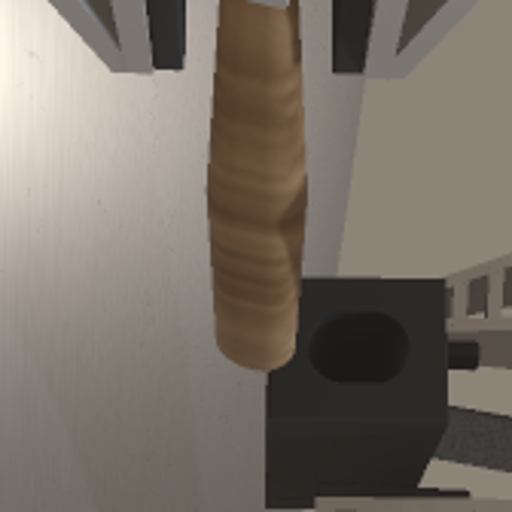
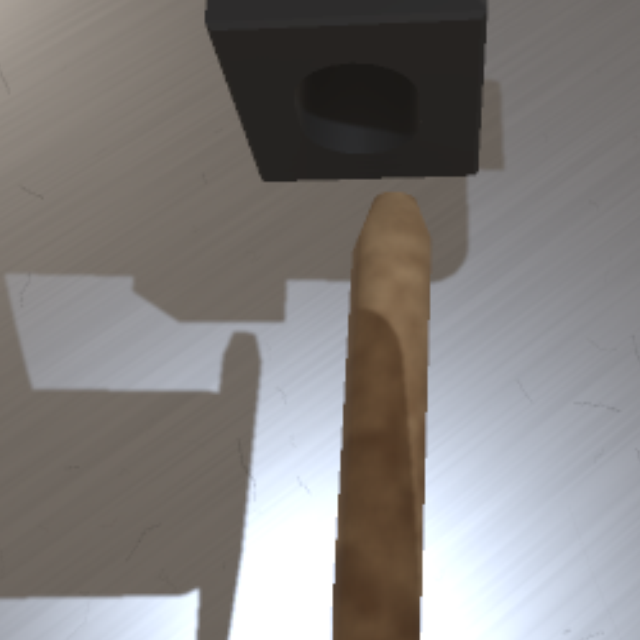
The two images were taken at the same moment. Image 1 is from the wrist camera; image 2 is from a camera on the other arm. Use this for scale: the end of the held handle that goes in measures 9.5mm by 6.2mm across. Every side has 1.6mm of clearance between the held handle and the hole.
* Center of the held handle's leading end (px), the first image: (255, 355)
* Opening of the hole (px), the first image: (358, 347)
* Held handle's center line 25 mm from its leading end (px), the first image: (256, 250)
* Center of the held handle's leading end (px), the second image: (392, 206)
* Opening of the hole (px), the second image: (358, 112)
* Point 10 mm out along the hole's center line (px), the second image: (356, 230)
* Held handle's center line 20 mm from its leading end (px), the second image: (383, 428)
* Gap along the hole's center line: 2 mm
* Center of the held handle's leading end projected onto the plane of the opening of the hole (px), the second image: (392, 189)
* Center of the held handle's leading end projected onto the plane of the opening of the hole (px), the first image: (255, 361)
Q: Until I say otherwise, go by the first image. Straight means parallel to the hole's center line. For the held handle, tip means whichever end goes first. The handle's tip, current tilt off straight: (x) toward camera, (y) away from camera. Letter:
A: x
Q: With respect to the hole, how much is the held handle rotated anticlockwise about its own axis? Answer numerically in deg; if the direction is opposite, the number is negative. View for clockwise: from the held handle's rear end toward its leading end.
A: -15
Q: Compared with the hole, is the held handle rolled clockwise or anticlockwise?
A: Clockwise
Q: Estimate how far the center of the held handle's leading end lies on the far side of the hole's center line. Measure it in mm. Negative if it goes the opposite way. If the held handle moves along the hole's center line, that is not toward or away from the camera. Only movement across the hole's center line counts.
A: -3
